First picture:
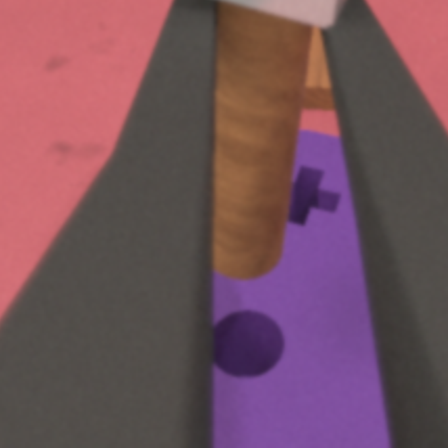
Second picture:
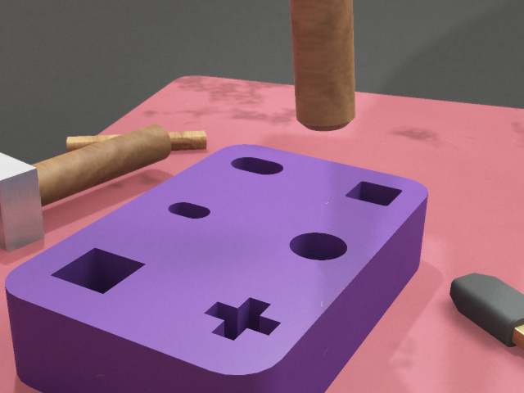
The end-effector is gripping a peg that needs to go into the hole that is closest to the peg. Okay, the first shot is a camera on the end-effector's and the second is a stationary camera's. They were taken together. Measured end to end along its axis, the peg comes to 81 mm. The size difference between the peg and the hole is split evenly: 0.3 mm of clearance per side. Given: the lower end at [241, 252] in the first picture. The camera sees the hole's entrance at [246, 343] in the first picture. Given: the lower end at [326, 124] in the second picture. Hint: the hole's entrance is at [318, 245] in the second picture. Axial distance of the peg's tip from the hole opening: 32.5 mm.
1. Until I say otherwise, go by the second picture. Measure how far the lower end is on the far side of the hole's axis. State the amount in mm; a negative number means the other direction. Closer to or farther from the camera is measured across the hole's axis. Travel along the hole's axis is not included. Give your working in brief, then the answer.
The second picture: lower end at [326, 124], hole at [318, 245]
The first picture: lower end at [241, 252], hole at [246, 343]
Let g be the gap along the axis, d the offset away from the second picture's camera, and s the offset to the right in the second picture
s ≈ 0.1 mm
In the second picture it looks 30.1 mm out along the axis: 0.88 g + 0.47 d = 30.1
In the first picture it looks 15.1 mm out along the axis: 0.55 g - 0.84 d - 0.03 s = 15.1
Solving: g = 32.5 mm, d = 3.3 mm
So: +3.3
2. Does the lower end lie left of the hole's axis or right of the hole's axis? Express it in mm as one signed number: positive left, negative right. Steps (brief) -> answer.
Lower end at [326, 124], hole at [318, 245]
Gap along the axis ≈ 32.5 mm
Pushed straight in, it lands at [319, 240]
Its miss has a component of 0.6 px right
Scale that way ≈ 3.82 px/mm
Offset = 0.6 / 3.82 = 0.2 mm
So: -0.2
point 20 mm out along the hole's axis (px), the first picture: [243, 281]
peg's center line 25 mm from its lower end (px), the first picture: [251, 155]
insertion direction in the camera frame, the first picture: [0.02, 0.80, 0.61]
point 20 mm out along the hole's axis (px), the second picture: [322, 175]
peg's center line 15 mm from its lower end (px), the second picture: [323, 64]
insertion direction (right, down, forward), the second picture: [-0.02, 0.91, 0.42]
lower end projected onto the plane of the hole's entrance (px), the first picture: [246, 357]
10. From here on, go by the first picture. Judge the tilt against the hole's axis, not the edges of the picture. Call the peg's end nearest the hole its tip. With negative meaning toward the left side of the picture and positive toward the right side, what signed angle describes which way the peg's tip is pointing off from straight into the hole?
-6°
